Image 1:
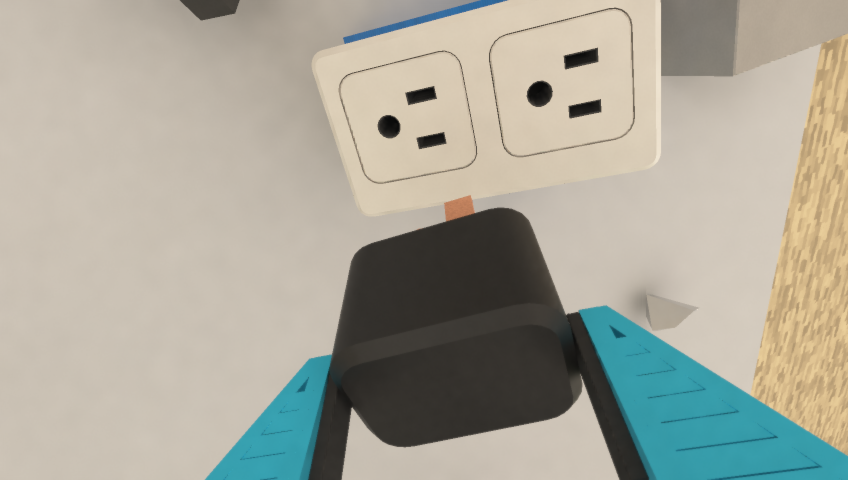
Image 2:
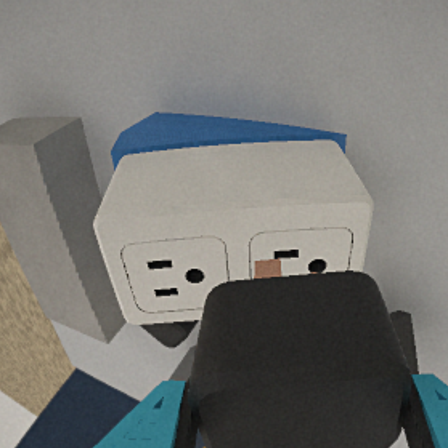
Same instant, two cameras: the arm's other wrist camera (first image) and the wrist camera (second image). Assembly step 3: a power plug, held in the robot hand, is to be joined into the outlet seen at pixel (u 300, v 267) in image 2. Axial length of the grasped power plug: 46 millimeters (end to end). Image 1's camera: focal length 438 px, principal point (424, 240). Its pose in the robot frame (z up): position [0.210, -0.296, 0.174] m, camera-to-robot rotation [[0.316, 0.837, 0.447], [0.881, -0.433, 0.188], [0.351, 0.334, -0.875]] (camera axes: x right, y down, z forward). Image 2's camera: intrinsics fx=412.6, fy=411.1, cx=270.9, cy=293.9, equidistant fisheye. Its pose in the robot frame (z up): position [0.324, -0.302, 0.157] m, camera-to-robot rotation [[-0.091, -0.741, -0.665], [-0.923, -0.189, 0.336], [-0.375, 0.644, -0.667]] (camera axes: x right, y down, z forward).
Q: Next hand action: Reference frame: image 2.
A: Swing the power plug's tail end 4° right and 10° away from the camera, pivoting on its leading end. Twist it 5° clockwise, as seen from its tail end. Move the power plug 3.8 mm right and 22.2 mm away from the camera. Then guide it straight in.
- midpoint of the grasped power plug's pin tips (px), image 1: (445, 228)
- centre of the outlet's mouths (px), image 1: (408, 122)
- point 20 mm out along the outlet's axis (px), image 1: (395, 141)
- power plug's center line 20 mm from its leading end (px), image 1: (449, 283)
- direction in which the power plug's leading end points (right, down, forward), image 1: [-0.01, -0.57, 0.82]
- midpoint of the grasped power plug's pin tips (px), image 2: (290, 281)
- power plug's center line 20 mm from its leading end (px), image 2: (294, 331)
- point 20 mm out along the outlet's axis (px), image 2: (311, 309)
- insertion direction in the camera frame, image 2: [-0.11, -0.69, 0.72]
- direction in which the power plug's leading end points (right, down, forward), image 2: [-0.01, -0.57, 0.82]
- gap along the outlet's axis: 29.2 mm
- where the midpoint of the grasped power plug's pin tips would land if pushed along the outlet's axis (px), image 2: (276, 218)
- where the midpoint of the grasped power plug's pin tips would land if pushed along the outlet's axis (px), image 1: (453, 185)
